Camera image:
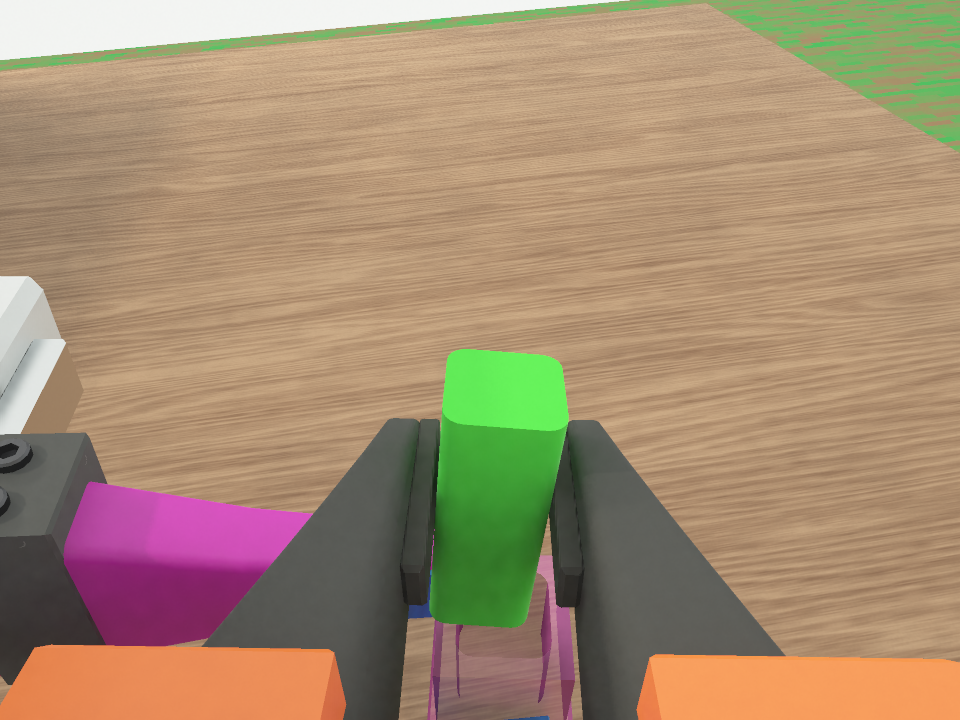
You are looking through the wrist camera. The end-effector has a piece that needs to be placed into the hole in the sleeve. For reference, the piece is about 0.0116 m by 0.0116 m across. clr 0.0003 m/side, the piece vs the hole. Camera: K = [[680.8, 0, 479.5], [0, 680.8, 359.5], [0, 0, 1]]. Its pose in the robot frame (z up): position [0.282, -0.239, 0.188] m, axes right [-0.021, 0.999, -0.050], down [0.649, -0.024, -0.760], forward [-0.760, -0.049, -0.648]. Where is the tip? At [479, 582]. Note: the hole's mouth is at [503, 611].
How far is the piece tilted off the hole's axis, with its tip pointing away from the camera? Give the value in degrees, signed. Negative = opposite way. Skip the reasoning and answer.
-5
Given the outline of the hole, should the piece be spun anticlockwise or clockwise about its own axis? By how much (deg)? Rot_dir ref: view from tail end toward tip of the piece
0 degrees
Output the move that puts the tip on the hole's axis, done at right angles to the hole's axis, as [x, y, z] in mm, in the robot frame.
[-0.8, 3.2, -0.2]
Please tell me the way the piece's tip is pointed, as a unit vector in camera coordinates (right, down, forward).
[-0.08, 0.80, 0.59]
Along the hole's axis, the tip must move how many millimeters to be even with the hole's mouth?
8.2 mm
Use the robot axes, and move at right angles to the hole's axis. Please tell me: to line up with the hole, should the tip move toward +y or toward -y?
+y
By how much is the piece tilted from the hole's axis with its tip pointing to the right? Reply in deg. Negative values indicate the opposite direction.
-4
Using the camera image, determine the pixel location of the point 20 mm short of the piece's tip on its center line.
[494, 465]
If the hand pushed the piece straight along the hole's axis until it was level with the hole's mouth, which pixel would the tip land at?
[478, 617]
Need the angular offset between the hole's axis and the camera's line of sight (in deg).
29 degrees
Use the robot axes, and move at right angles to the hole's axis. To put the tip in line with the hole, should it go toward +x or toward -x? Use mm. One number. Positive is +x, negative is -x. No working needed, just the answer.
-0.8
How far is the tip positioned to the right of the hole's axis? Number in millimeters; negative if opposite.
-3.2
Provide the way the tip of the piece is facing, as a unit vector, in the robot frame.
[0.08, -0.13, -0.99]
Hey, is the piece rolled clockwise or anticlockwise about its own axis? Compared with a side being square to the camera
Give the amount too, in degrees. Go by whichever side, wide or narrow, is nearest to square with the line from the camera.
Anticlockwise, 5 degrees
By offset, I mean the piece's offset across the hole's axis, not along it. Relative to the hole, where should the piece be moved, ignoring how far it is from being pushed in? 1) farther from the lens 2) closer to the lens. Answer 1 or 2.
1
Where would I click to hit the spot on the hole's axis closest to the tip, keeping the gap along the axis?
[505, 577]
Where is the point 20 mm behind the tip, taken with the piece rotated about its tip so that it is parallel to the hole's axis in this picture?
[480, 476]
